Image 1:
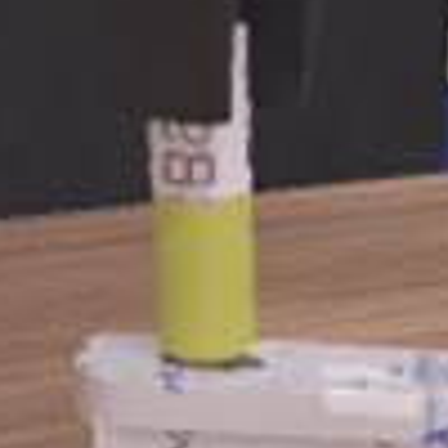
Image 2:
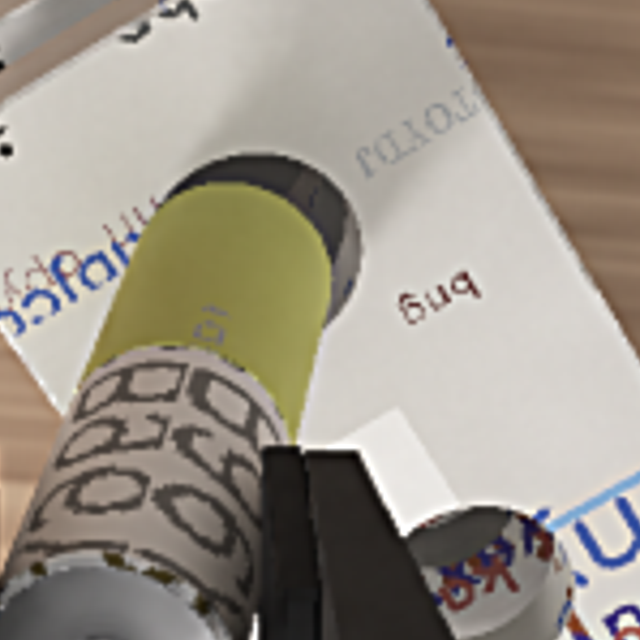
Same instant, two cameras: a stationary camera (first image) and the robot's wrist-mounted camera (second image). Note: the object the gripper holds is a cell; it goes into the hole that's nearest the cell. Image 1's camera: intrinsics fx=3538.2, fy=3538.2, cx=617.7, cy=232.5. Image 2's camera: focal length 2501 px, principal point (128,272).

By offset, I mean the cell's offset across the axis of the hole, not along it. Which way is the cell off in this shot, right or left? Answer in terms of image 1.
It's off to the left.
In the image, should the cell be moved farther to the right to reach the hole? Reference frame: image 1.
Yes
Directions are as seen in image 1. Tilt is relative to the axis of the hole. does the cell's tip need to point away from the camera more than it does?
no
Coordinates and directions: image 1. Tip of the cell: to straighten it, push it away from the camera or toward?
Toward
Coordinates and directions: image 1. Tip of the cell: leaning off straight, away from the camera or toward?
Away
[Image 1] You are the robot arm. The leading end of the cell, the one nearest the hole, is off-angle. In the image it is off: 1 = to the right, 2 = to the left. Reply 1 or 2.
1
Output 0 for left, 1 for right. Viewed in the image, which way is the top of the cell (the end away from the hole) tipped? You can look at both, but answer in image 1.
0
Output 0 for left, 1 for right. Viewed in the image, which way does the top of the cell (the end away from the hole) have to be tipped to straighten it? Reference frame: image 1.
1
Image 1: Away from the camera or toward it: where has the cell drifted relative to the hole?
Toward it
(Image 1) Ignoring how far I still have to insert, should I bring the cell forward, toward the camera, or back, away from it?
I should bring it back.
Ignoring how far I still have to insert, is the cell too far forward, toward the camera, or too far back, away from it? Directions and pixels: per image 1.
It's too far forward.
